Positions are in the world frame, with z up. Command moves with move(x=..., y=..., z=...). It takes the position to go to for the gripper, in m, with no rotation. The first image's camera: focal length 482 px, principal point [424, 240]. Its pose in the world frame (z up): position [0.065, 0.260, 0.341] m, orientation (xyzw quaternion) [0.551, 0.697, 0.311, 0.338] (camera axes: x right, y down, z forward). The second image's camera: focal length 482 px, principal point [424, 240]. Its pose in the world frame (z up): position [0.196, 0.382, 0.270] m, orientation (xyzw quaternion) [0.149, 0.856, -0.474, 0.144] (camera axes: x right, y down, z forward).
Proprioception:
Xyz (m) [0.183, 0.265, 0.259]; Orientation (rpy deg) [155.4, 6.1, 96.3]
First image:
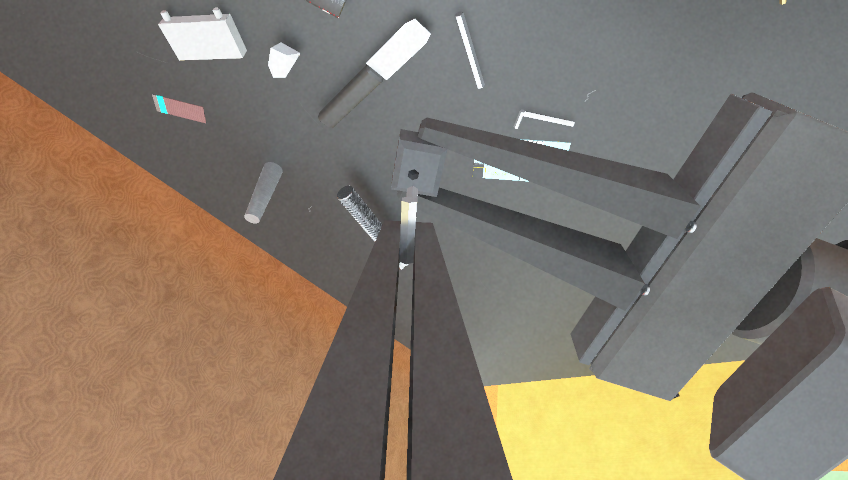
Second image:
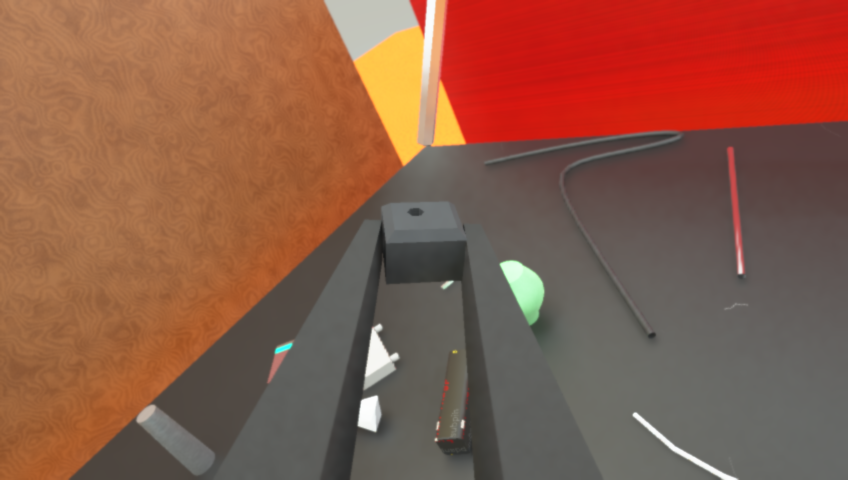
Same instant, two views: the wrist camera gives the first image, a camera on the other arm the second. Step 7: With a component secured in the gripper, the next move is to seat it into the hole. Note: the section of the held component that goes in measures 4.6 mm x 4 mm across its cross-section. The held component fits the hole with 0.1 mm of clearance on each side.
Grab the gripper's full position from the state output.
[0.183, 0.265, 0.259]
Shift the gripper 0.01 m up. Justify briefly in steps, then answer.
Now at [0.183, 0.265, 0.259]
Move by [0.000, 0.000, 0.010]
x: 0.183 + 0.000 = 0.183
y: 0.265 + 0.000 = 0.265
z: 0.259 + 0.010 = 0.269
So: move(x=0.183, y=0.265, z=0.269)
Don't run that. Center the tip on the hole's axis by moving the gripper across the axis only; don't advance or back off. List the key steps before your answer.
Now at [0.183, 0.265, 0.259]
Move by [0.002, 0.000, 0.001]
x: 0.183 + 0.002 = 0.185
y: 0.265 + 0.000 = 0.265
z: 0.259 + 0.001 = 0.260
So: move(x=0.185, y=0.265, z=0.260)
